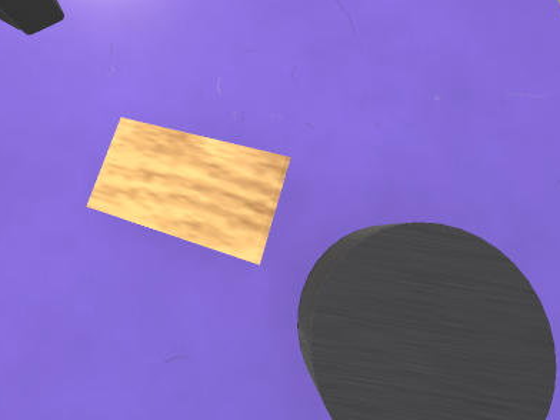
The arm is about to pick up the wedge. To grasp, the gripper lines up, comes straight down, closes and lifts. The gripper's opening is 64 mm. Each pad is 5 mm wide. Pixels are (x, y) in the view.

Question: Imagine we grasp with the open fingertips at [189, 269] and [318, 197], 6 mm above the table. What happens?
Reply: It slips out as the fingers close.
